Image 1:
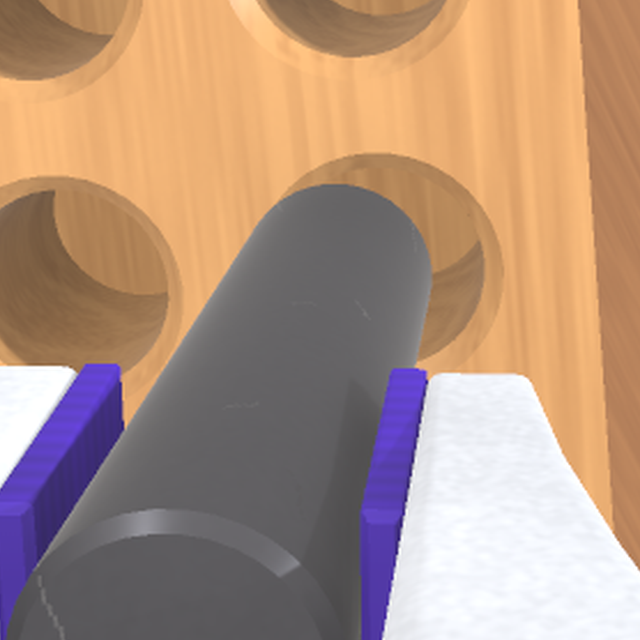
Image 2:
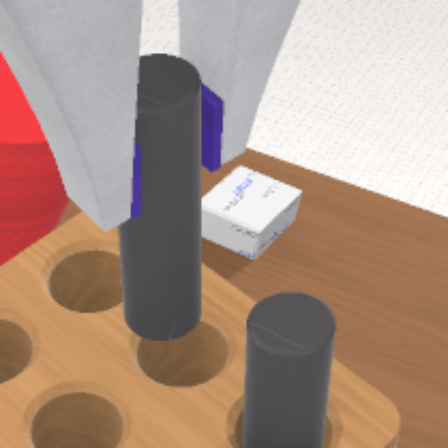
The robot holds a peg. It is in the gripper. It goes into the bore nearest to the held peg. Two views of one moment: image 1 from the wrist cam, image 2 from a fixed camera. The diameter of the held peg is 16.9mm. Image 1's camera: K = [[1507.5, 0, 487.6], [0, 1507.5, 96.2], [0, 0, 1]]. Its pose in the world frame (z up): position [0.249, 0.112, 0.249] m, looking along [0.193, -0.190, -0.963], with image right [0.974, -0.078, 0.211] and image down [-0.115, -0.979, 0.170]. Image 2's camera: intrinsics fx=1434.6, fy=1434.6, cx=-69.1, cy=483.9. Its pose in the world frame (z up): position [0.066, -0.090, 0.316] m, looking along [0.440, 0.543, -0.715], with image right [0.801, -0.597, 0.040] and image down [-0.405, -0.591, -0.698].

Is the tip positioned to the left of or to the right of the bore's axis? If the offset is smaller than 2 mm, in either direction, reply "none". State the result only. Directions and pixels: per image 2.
Left
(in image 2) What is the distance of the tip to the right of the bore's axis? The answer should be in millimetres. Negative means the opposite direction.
-4.1
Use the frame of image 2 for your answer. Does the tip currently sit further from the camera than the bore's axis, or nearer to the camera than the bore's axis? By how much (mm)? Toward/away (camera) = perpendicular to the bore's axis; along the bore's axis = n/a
Further, 1.1 mm
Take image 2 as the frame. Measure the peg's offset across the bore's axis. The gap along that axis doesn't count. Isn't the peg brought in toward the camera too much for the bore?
No
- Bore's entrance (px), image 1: (378, 274)
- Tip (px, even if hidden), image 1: (338, 272)
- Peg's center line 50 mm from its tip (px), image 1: (228, 542)
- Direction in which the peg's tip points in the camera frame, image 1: [0.03, -0.19, 0.98]
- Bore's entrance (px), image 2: (182, 346)
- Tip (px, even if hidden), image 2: (162, 314)
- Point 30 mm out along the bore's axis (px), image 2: (180, 251)
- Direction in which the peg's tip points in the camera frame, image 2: [0.15, 0.58, 0.80]
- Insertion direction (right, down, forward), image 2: [0.15, 0.58, 0.80]
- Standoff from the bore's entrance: 9.8 mm
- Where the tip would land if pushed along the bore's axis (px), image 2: (163, 343)
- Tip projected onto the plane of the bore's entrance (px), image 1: (351, 241)
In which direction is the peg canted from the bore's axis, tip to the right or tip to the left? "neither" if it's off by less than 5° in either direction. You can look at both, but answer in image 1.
neither
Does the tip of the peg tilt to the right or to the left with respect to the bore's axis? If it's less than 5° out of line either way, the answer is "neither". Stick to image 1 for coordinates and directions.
neither
